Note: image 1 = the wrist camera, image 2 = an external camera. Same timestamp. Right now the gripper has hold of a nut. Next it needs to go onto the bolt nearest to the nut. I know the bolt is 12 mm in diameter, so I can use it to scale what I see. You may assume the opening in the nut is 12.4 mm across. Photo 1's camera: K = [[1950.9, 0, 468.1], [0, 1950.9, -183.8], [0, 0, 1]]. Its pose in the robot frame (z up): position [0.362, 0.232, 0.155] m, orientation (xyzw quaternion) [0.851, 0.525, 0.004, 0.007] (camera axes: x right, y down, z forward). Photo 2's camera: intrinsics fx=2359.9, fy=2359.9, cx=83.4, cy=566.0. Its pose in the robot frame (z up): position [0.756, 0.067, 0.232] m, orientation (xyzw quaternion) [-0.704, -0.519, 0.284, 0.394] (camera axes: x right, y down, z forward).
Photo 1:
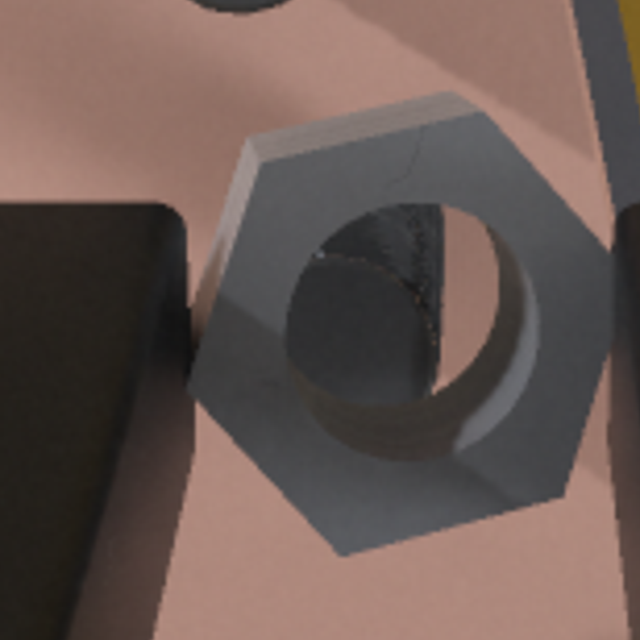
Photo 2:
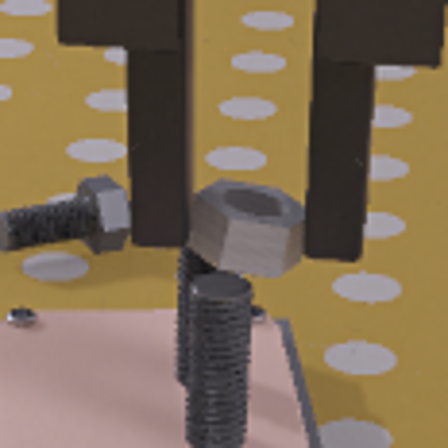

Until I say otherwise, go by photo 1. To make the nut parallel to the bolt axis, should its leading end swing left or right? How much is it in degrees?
9° right
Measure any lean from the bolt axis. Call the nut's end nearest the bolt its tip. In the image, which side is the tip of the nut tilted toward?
Left
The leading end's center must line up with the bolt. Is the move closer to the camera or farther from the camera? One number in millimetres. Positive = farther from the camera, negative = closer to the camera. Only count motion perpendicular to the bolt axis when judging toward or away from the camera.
5.7
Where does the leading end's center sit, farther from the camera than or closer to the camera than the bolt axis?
closer
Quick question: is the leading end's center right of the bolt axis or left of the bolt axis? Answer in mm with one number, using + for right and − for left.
2.0
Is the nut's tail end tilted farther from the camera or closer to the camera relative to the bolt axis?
closer
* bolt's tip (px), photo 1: [333, 362]
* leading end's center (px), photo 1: [385, 288]
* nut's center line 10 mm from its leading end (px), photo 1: [412, 330]
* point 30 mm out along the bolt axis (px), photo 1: [281, 582]
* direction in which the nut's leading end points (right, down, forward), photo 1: [-0.17, 0.04, 0.98]
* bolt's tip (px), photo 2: [222, 284]
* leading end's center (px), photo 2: [242, 253]
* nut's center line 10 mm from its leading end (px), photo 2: [254, 203]
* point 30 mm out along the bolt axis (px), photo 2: [228, 130]
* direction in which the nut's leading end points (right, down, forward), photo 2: [-0.19, 0.85, 0.50]
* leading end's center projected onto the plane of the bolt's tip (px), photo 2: [241, 274]
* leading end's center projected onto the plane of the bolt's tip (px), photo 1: [388, 269]
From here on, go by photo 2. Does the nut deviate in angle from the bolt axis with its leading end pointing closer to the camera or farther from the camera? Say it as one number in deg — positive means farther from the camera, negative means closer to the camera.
-2
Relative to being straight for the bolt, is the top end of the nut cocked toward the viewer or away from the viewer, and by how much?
Away from the viewer, 2°
